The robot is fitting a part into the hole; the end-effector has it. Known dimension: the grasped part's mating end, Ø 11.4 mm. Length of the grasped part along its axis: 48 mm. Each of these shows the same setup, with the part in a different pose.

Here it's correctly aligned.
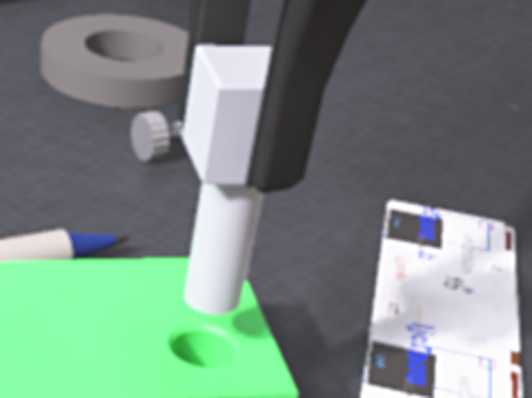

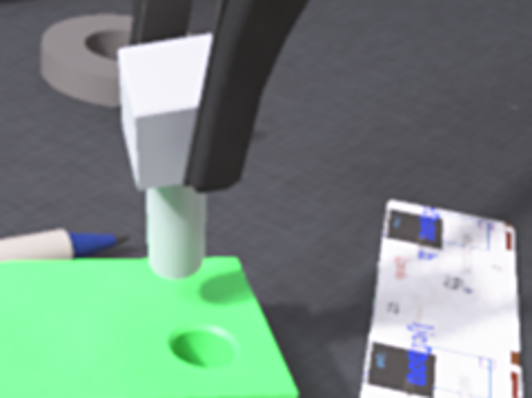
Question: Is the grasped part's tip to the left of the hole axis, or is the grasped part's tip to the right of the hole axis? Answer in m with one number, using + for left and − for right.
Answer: 0.0086

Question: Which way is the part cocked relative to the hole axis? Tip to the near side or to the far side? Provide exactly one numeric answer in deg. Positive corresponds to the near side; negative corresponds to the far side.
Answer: -18
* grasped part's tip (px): (176, 258)

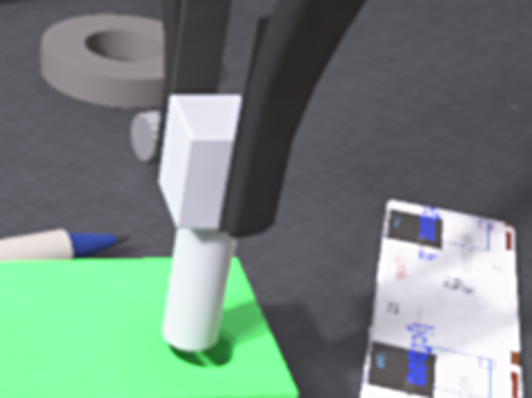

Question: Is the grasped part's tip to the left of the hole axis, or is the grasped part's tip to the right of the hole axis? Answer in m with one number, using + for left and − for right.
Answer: 0.0033

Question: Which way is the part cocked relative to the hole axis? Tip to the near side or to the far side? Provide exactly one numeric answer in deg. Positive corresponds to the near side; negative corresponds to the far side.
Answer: 0
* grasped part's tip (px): (190, 333)

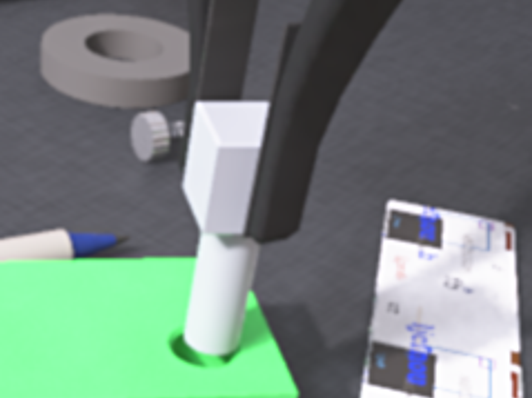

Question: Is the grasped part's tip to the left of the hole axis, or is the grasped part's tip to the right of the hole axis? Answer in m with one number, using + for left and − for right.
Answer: -0.0013

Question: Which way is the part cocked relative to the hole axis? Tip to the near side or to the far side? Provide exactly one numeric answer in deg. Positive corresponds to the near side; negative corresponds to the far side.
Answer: 0
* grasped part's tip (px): (211, 337)

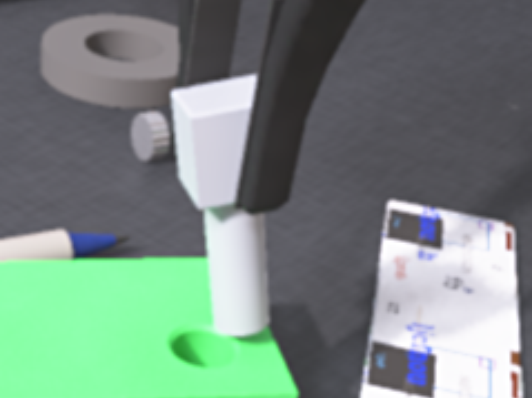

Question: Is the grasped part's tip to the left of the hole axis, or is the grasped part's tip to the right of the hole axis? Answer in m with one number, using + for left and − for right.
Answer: -0.0067

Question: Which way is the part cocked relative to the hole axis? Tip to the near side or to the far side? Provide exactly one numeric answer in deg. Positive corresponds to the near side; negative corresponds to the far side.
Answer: 5
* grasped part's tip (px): (241, 322)

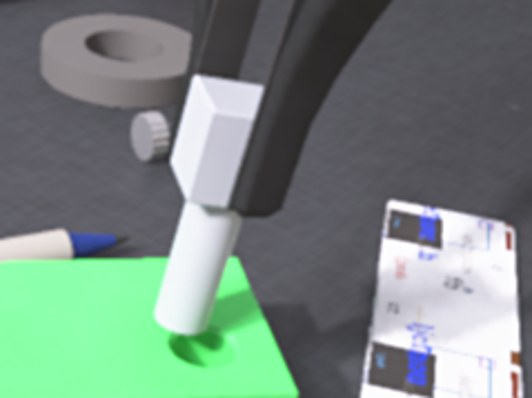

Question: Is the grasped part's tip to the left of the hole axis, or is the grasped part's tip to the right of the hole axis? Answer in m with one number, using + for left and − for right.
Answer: 0.0056

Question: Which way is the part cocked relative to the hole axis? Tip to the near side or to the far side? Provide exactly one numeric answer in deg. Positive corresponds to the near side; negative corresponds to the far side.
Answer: 5
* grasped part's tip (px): (181, 319)

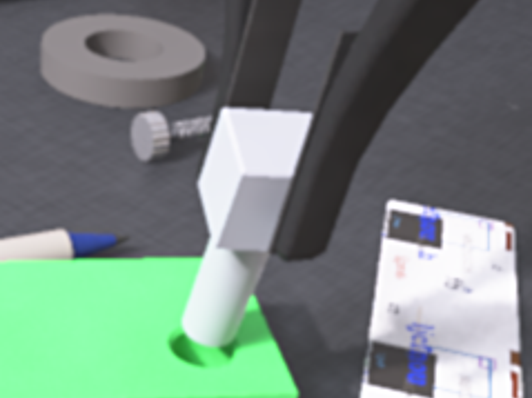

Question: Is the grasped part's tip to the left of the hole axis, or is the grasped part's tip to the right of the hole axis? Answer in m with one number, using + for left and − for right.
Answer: -0.0004

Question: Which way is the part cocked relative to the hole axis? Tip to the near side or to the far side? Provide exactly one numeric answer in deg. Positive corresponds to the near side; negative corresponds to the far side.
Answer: -11
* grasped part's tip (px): (209, 325)

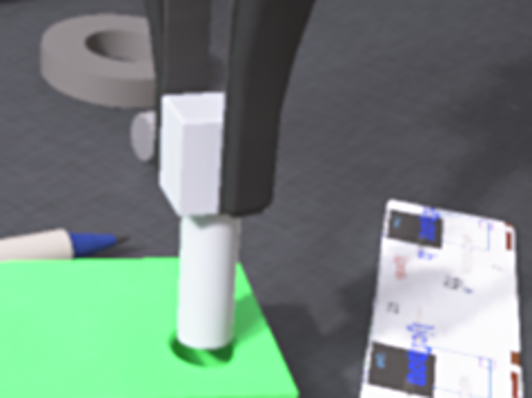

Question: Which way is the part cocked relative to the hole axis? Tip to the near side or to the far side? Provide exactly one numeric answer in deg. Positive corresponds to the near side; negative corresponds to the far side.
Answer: 8
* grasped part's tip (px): (204, 335)
